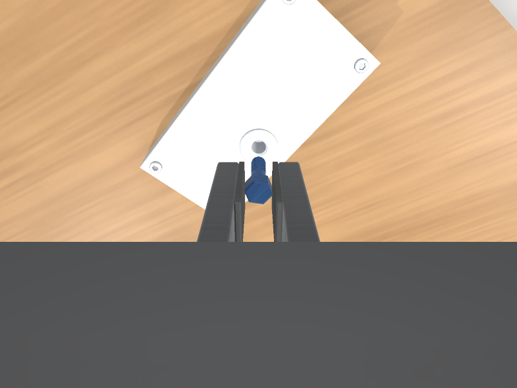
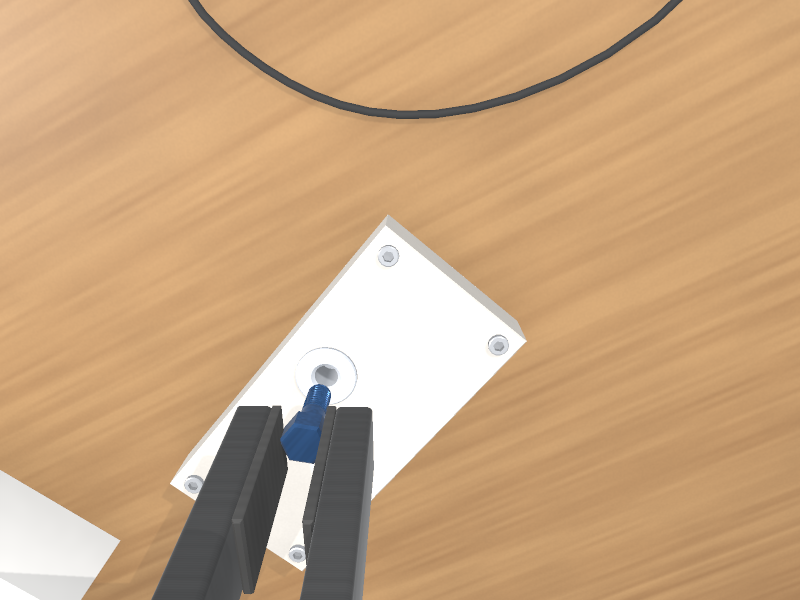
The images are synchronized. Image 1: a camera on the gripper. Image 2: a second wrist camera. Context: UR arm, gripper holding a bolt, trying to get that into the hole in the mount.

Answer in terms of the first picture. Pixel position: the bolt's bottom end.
x=258, y=162

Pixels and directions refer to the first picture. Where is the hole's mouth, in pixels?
x=258, y=147

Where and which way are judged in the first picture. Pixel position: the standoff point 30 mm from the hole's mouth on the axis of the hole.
x=258, y=182

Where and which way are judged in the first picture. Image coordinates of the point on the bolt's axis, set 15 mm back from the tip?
x=258, y=180

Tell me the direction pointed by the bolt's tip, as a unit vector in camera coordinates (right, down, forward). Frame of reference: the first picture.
[0.00, -0.53, 0.85]

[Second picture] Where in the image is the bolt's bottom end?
x=319, y=394

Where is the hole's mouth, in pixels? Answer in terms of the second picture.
x=325, y=377

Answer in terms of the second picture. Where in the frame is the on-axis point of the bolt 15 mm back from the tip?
x=310, y=424

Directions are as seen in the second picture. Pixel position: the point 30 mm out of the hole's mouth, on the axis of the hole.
x=307, y=435

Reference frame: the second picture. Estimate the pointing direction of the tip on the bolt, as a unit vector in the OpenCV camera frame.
[0.02, -0.31, 0.95]

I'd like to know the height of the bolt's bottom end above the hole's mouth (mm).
11.8

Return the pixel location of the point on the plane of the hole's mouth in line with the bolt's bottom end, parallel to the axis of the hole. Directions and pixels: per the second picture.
x=326, y=374

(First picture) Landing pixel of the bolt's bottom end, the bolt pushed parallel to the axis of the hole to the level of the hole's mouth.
x=258, y=150

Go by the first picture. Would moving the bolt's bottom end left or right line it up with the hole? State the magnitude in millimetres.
0.1 mm right

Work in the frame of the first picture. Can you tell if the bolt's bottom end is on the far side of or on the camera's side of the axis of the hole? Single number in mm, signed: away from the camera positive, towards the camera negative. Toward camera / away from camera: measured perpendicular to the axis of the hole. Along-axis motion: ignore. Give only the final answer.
+1.0
